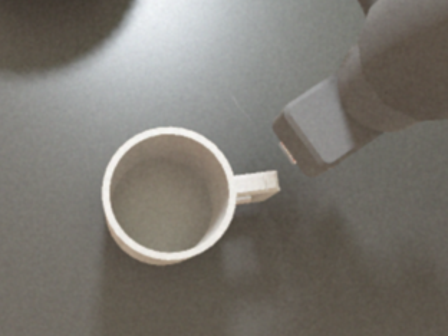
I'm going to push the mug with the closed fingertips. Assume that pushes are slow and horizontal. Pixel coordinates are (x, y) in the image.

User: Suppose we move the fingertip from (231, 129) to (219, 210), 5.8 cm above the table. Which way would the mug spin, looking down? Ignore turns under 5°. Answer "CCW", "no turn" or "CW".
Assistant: CW

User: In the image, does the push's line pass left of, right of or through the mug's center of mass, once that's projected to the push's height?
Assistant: Right of it

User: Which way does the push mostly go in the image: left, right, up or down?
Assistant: down
